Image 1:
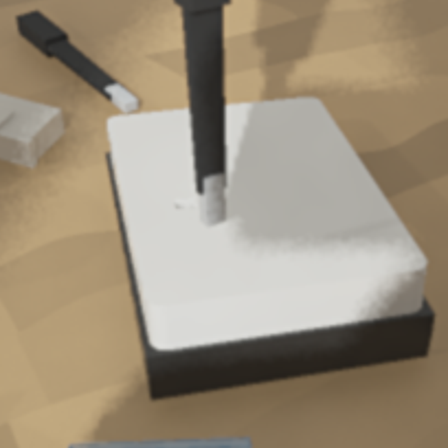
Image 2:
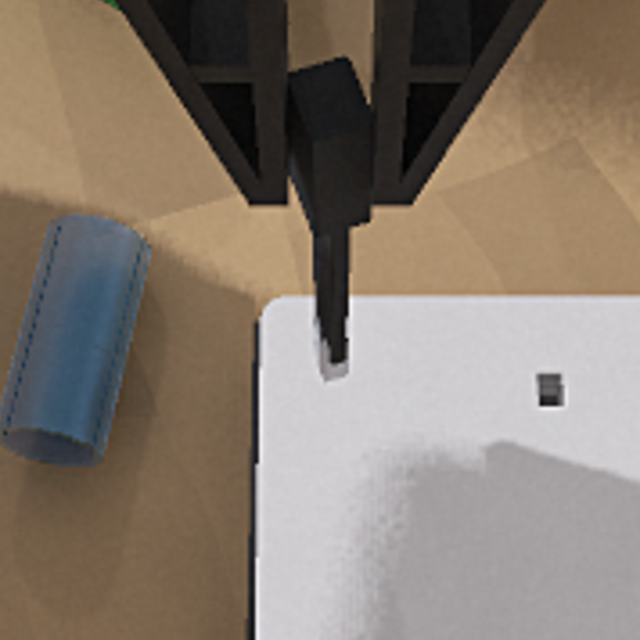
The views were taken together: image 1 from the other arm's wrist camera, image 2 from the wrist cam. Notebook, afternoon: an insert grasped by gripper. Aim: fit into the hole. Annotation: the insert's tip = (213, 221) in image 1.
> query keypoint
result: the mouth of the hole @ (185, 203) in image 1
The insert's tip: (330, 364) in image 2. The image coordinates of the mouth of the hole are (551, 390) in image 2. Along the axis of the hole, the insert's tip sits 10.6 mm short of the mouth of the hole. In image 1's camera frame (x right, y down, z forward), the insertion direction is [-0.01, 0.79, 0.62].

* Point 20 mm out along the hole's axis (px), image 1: (179, 111)
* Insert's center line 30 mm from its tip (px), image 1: (204, 53)
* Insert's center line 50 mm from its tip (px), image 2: (330, 127)
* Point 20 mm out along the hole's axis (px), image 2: (571, 315)
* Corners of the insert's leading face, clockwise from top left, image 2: (313, 353), (336, 346), (347, 376), (324, 383)
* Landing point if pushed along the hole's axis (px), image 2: (330, 402)
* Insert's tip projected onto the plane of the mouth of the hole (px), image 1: (215, 271)
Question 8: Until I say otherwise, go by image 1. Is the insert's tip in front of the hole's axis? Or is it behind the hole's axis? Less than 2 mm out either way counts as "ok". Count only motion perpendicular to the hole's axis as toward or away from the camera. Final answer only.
In front
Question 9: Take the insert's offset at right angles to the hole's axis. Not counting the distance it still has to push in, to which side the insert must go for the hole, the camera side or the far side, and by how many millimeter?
To the far side, 25.0 mm.
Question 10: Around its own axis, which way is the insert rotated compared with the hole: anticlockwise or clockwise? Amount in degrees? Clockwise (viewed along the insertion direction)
Can't tell exactly from this view: somewhere between 13.0 deg anticlockwise and 41.0 deg anticlockwise. I'd look again from closer, or from another side.
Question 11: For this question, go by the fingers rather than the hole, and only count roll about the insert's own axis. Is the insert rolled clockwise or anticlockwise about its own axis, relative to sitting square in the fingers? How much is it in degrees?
Hard to tell from this view: somewhere between 15.0 deg anticlockwise and 43.0 deg anticlockwise. I'd look again from closer, or from another side.
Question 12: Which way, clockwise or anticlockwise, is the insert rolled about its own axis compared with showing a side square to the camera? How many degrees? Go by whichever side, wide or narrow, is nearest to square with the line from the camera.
Unclear from this view: somewhere between 4.0 deg anticlockwise and 52.0 deg anticlockwise. I'd look again from closer, or from another side.
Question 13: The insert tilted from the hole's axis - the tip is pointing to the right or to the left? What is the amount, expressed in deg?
0.0 deg
